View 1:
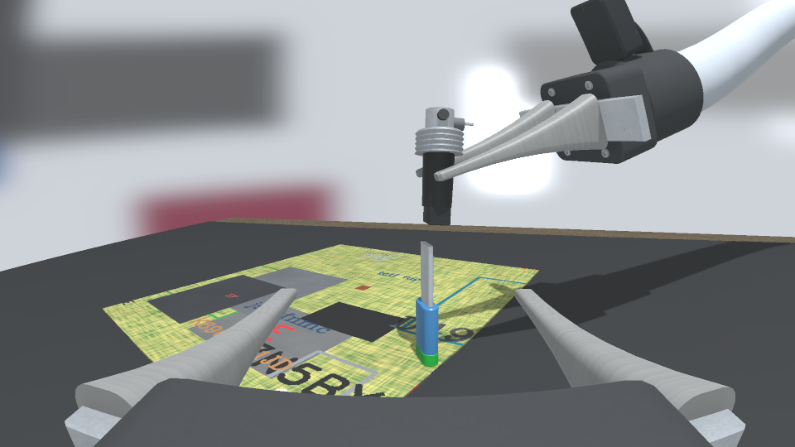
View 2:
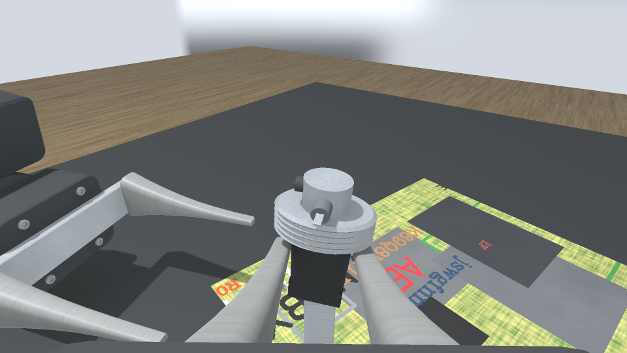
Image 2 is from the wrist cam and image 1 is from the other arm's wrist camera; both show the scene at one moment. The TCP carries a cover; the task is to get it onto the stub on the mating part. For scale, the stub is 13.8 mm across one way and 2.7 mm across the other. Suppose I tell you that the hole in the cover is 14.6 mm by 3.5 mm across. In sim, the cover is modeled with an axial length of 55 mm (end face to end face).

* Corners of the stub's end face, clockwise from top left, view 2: (304, 299), (335, 300), (335, 305), (303, 304)
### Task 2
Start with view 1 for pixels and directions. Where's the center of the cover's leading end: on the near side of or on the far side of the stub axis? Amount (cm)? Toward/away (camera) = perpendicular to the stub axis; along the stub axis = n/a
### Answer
0.03 cm to the near side
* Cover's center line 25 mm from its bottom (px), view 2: (321, 247)
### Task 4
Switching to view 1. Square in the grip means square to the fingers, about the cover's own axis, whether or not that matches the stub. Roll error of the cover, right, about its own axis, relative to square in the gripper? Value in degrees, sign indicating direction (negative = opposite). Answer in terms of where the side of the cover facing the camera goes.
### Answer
-11
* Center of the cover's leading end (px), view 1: (435, 223)
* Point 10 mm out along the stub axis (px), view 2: (320, 285)
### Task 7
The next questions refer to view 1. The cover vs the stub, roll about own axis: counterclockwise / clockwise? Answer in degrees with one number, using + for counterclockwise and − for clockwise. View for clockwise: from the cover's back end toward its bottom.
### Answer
-11
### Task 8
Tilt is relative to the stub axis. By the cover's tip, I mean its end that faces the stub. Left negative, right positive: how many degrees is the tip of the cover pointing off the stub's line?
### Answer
-3°
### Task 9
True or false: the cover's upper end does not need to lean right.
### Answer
true
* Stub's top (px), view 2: (319, 302)
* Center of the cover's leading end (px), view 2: (315, 292)
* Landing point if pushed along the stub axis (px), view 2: (315, 310)
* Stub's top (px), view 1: (426, 243)
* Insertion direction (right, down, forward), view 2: [-0.01, 0.88, 0.47]
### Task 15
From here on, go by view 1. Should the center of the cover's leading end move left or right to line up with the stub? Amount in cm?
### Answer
0.45 cm left
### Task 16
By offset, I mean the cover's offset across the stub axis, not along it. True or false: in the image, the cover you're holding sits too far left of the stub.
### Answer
False
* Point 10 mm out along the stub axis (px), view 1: (426, 223)
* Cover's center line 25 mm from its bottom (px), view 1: (438, 171)
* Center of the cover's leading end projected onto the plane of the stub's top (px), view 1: (436, 244)
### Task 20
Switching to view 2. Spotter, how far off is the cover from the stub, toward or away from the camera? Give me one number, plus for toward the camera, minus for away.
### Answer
+4.2 mm
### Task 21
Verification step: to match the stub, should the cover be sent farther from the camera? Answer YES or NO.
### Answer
YES
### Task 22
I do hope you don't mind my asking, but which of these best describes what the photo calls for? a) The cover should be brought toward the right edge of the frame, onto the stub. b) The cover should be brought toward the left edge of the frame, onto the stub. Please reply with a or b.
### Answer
a
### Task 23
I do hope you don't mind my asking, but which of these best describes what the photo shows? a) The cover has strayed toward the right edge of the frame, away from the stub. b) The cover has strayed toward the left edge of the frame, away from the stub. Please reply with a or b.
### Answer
b
